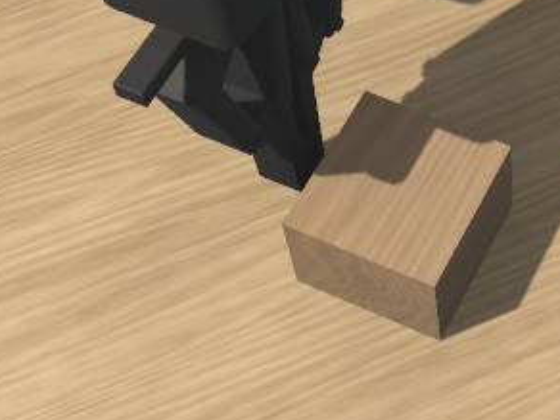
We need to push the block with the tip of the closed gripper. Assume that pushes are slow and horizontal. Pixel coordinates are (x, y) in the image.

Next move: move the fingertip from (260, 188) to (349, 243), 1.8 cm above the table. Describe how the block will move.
It slides, and turns counterclockwise by about 15° (seen from above).
